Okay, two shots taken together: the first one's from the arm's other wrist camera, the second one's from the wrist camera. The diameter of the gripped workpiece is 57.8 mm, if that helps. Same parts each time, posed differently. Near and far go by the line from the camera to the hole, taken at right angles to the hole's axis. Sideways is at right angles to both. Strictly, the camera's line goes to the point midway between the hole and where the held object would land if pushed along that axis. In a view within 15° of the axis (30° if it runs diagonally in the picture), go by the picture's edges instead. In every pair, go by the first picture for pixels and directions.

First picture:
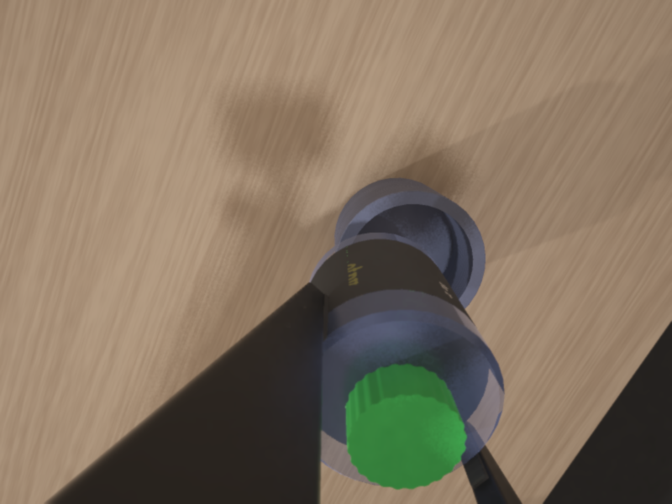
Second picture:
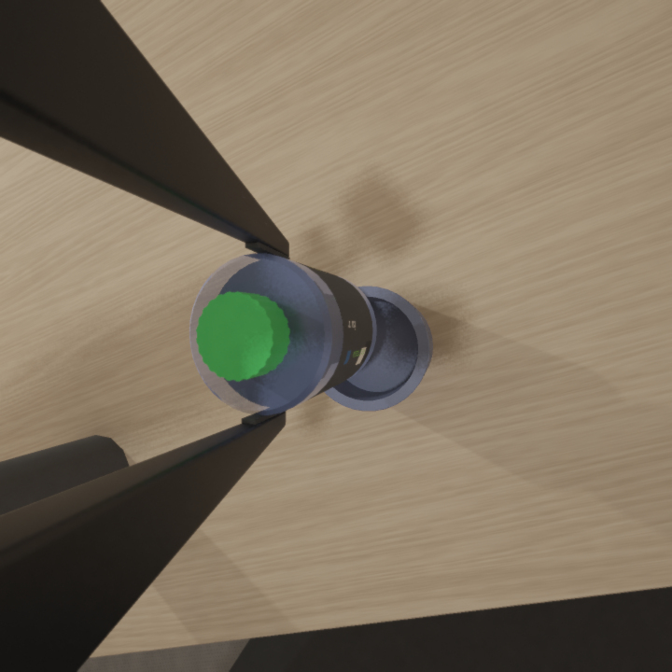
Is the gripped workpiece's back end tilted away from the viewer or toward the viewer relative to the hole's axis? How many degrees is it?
Away, 3°
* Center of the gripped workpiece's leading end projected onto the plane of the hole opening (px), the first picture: (370, 276)
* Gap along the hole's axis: 24.7 mm

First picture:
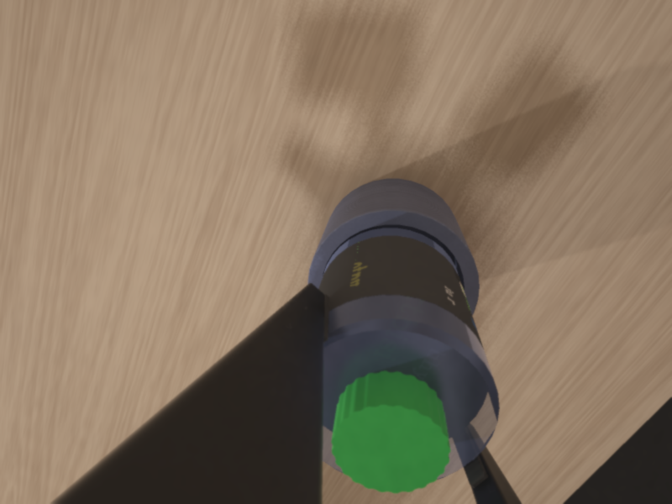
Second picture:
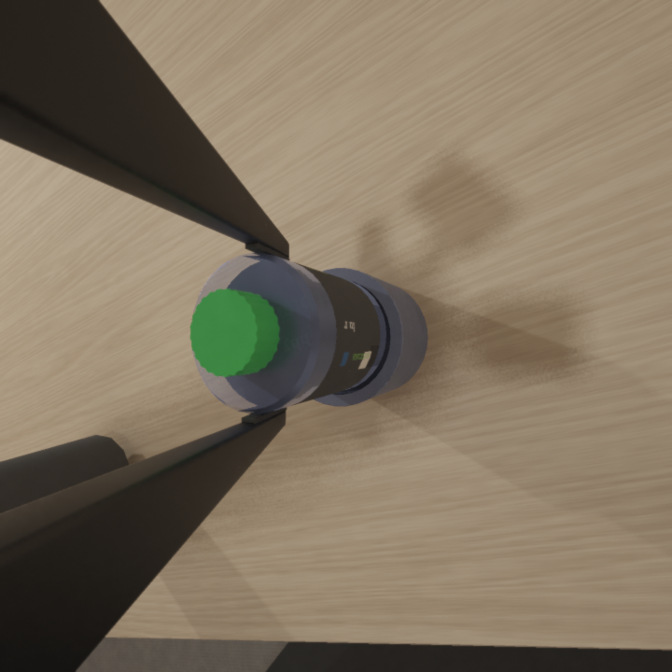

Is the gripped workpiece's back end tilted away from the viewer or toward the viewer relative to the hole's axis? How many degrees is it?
0°
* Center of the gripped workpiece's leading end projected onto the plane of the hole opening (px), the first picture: (389, 289)
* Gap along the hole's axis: 0.7 mm

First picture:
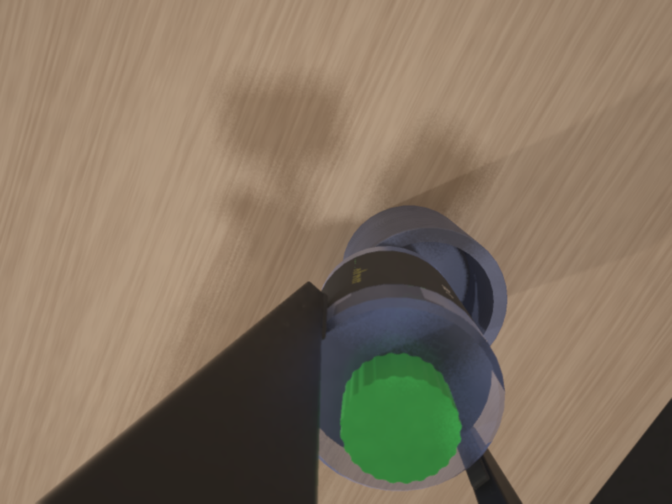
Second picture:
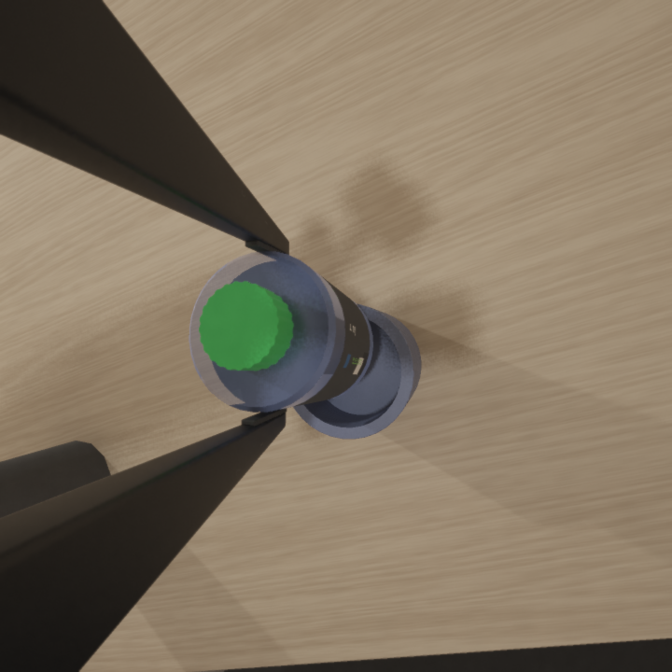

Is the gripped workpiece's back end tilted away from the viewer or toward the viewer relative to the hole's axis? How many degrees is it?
Toward, 5°
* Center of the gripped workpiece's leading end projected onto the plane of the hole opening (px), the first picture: (383, 306)
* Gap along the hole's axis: 4.8 mm

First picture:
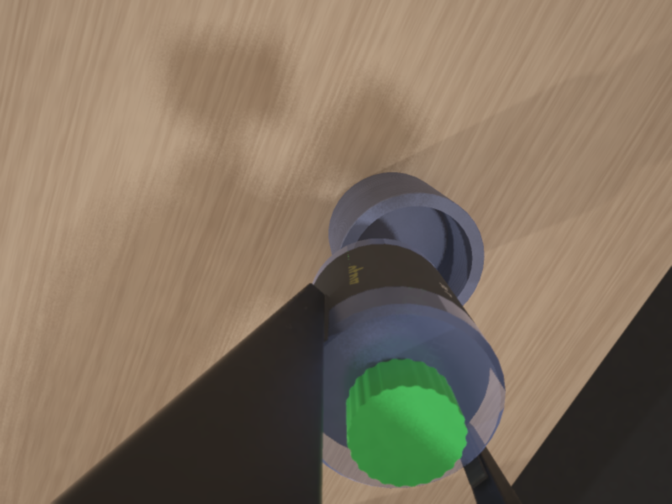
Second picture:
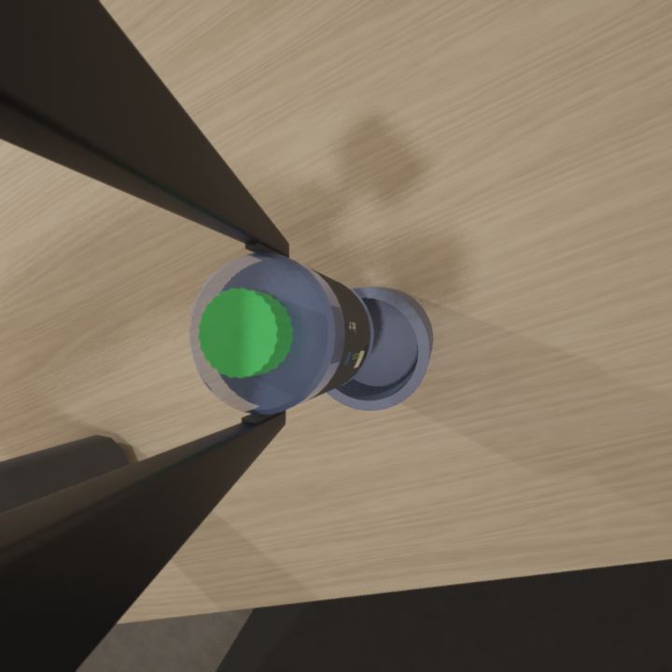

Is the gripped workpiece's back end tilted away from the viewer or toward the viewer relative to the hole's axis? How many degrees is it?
Toward, 6°
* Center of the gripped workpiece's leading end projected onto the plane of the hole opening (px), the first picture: (367, 279)
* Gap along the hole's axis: 23.9 mm
